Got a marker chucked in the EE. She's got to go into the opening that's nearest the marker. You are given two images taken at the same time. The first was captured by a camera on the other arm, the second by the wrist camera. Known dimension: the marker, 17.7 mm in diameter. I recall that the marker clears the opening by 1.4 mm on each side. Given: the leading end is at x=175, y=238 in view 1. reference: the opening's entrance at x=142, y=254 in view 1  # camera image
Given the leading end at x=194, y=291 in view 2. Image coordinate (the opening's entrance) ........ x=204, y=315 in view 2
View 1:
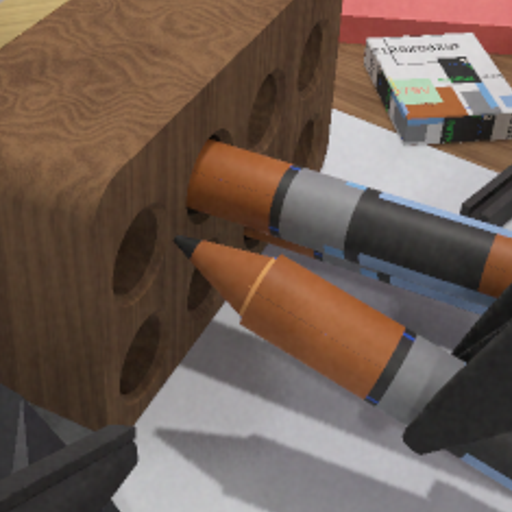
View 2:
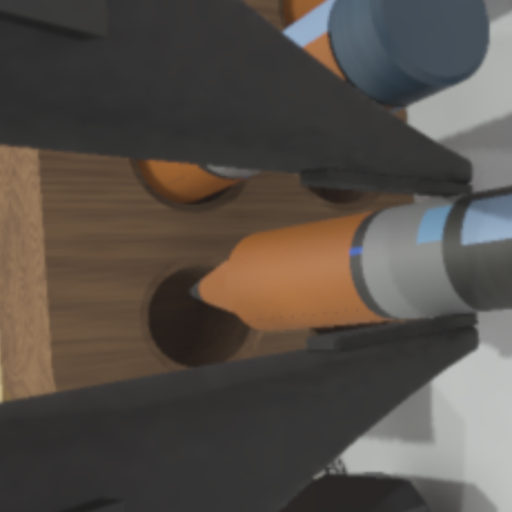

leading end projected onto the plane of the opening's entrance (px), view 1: x=152, y=229
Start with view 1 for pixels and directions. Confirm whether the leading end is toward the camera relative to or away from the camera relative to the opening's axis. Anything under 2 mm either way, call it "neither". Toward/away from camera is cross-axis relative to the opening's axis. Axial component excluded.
neither
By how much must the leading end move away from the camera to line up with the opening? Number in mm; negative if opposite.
-0.6
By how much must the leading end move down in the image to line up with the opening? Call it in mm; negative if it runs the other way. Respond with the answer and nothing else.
5.9
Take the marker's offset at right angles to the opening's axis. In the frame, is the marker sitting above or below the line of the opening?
Above
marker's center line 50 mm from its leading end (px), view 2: x=380, y=265
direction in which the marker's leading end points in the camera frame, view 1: [-0.85, -0.50, 0.19]
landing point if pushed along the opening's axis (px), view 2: x=184, y=294
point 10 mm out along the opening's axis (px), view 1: x=181, y=268
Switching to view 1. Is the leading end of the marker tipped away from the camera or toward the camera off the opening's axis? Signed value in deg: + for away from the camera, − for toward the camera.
-11
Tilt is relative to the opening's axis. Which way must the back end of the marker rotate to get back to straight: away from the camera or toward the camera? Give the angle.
Toward the camera, 11°
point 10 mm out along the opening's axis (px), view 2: x=222, y=313
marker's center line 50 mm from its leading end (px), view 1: x=374, y=357
